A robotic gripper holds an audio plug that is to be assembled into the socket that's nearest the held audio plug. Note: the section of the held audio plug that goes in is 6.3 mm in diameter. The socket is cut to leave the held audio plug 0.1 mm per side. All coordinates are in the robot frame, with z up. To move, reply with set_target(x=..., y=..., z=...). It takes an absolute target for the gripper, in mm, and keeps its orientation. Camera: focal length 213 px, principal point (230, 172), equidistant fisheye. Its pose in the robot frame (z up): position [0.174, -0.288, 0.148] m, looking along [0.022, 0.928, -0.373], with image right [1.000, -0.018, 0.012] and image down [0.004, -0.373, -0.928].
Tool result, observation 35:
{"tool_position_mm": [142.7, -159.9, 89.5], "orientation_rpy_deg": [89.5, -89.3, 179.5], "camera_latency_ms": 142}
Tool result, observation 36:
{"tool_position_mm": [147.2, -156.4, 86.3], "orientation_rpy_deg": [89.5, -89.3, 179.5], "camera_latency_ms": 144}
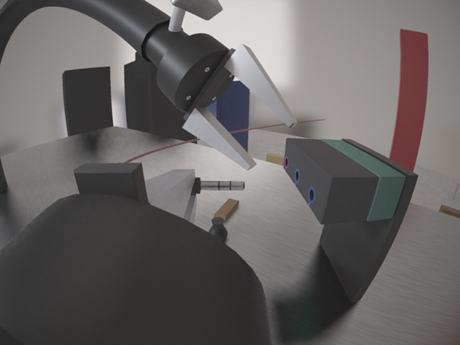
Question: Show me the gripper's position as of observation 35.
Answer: [142.7, -159.9, 89.5]
